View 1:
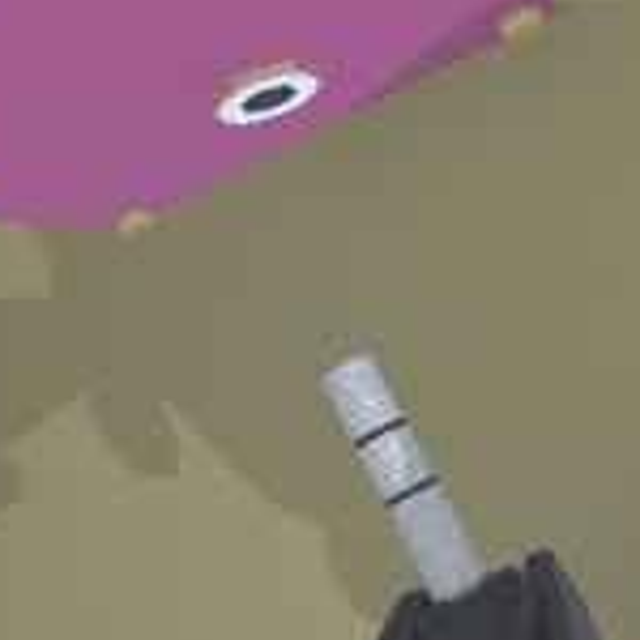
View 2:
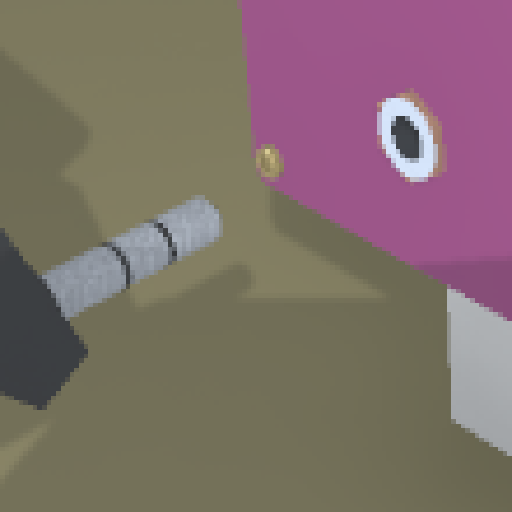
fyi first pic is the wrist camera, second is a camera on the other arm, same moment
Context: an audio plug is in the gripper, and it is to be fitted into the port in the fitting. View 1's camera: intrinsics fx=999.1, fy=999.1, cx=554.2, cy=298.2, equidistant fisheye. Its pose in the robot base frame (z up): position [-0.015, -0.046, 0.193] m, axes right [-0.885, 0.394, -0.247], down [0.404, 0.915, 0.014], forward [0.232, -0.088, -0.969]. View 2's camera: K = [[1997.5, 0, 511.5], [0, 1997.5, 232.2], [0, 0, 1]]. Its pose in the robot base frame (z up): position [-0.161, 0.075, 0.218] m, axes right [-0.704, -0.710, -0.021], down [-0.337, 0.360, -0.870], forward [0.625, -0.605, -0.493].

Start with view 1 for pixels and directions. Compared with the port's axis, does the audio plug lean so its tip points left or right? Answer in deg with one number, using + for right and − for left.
-7

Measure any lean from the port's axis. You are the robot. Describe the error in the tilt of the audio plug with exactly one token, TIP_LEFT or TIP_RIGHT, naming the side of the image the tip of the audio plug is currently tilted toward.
TIP_LEFT

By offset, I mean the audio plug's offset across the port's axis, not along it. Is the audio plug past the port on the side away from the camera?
Yes

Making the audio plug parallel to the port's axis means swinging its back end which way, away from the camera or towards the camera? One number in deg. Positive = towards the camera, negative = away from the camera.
-4

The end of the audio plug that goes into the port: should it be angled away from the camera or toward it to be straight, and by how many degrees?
Toward the camera, 4°

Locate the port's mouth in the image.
(268, 99)

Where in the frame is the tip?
(342, 360)

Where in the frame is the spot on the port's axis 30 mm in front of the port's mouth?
(349, 334)

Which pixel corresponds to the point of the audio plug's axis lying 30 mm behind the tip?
(465, 591)

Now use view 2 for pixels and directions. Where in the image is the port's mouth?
(406, 138)

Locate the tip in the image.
(210, 216)

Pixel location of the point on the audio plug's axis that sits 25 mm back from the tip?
(63, 292)

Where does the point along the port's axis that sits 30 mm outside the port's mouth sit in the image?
(234, 210)

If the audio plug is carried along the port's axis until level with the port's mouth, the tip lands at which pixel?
(396, 139)

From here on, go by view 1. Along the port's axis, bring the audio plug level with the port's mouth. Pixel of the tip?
(256, 109)
